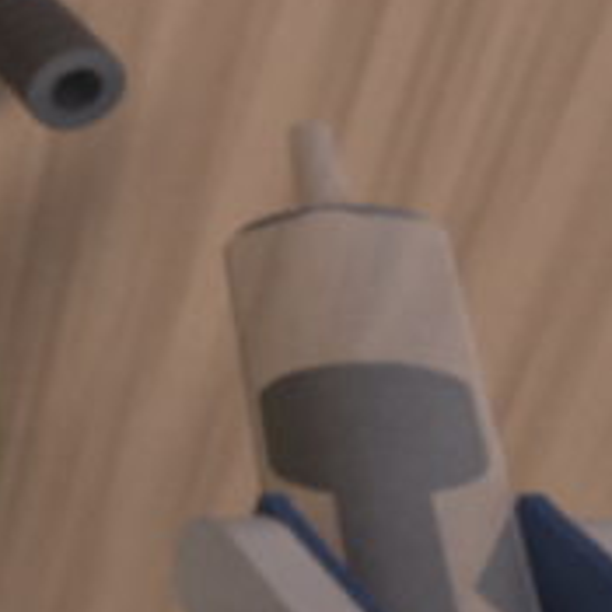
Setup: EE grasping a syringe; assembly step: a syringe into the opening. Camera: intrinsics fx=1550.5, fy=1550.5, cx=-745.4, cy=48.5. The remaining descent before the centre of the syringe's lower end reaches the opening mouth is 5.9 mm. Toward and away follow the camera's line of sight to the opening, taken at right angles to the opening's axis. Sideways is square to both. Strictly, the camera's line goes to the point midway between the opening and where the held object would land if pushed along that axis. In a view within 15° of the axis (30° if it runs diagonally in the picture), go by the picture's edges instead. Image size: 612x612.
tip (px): [308, 130]
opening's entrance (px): [76, 90]
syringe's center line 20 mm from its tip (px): [346, 321]
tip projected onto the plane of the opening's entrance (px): [273, 99]
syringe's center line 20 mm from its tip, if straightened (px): [447, 256]

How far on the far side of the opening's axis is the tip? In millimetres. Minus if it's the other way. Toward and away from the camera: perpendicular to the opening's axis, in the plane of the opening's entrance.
15.7

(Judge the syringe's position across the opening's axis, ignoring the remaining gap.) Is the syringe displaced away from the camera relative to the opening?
Yes
